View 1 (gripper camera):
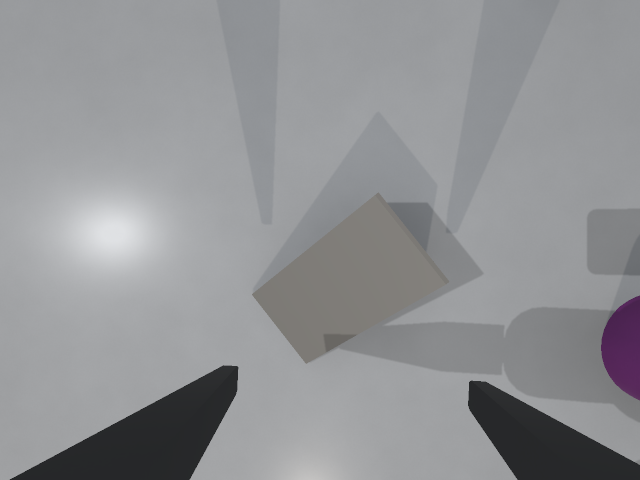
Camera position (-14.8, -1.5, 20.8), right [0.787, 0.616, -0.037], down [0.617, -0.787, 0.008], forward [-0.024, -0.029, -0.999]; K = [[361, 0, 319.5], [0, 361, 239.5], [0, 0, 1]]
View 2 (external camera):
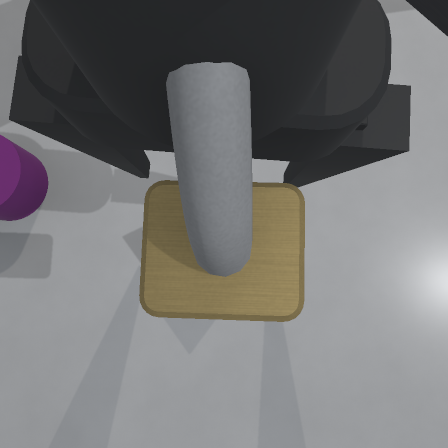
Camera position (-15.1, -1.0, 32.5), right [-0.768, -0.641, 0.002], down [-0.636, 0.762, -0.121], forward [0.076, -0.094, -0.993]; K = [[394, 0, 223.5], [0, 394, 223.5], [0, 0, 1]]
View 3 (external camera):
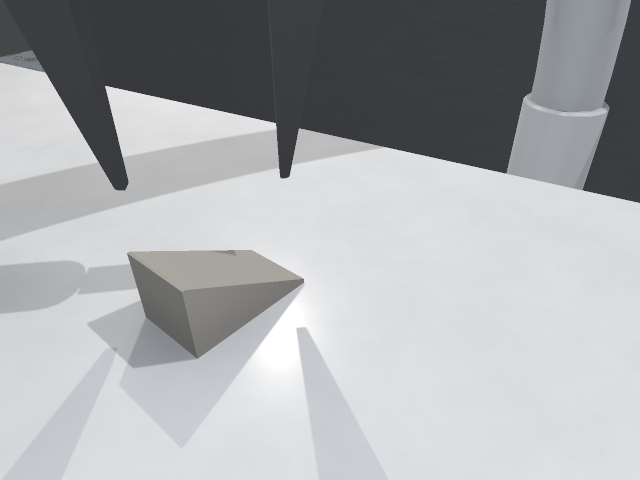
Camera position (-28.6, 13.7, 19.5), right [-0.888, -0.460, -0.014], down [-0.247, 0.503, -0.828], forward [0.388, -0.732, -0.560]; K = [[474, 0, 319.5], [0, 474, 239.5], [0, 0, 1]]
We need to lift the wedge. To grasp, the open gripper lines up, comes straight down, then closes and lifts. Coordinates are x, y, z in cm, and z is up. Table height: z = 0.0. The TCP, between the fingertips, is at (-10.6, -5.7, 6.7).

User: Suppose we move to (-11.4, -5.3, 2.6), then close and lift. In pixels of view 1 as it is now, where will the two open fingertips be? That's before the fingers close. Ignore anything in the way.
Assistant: (250, 332) and (429, 343)

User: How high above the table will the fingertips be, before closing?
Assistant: 2.6 cm

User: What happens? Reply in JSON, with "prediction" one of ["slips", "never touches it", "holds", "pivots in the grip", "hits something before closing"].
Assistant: {"prediction": "never touches it"}
